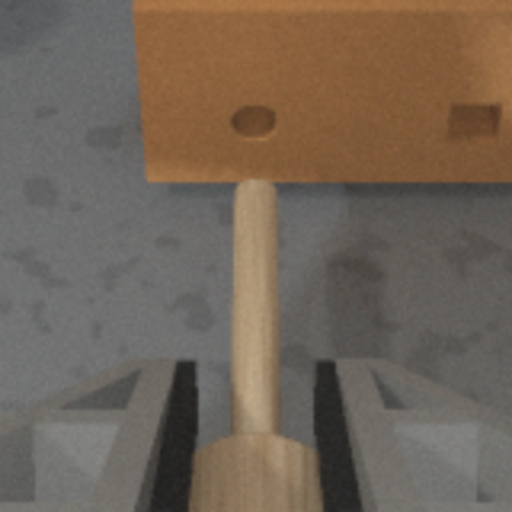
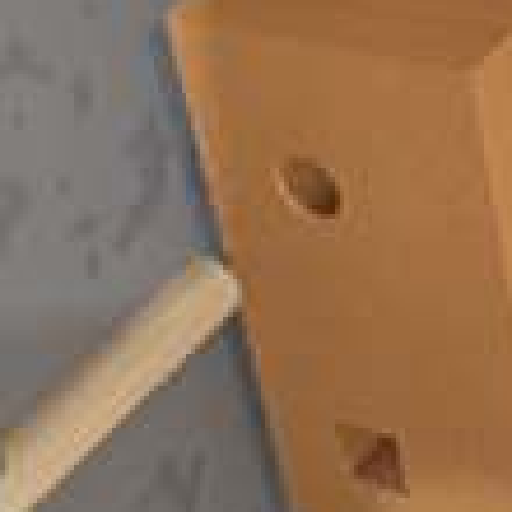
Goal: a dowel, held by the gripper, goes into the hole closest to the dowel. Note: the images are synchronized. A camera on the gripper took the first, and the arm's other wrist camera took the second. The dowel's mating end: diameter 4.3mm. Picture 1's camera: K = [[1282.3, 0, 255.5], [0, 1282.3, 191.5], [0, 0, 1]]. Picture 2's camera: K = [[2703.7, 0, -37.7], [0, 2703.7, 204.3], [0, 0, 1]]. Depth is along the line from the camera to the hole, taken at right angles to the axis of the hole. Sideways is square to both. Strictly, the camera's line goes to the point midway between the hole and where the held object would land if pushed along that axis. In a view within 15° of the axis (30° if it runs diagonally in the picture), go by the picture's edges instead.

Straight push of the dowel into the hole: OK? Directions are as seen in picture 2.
Yes. It's lined up and straight, so guide it straight in.
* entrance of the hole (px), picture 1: [254, 123]
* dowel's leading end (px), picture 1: [256, 194]
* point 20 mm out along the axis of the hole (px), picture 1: [254, 262]
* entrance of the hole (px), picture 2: [307, 188]
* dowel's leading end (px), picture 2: [213, 283]
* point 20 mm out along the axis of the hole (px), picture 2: [125, 364]
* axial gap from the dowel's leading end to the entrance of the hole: 10.8 mm
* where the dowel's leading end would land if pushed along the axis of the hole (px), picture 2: [309, 190]
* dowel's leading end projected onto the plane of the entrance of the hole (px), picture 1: [256, 122]
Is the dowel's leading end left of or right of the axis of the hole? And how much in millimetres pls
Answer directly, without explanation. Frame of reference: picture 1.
right, 0.1 mm
